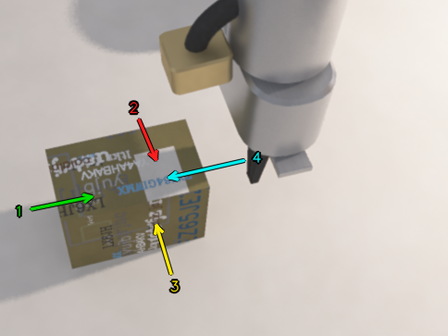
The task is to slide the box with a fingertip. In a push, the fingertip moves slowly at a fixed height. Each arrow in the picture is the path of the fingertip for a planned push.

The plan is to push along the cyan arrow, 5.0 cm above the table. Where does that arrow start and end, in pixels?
From (243, 160) to (169, 177)

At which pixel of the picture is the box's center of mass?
(128, 195)

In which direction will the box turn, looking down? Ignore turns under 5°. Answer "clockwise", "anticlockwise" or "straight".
straight
